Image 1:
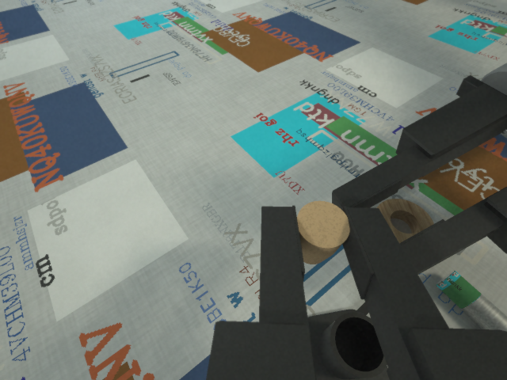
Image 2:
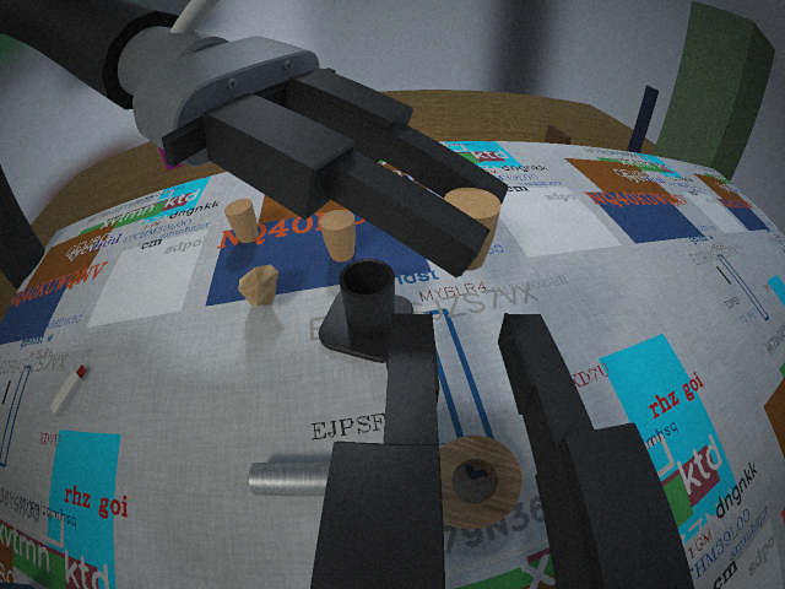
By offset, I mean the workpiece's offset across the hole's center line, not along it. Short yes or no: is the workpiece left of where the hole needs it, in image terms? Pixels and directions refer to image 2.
No
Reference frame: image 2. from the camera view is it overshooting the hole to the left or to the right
to the right
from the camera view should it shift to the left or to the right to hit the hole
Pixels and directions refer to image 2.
to the left
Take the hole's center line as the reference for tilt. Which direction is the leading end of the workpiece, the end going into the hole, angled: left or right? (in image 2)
right
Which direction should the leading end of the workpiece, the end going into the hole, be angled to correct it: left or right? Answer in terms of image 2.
left
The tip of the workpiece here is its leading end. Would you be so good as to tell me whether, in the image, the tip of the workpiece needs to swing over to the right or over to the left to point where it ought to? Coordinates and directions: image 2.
It needs to swing 3° over to the left.
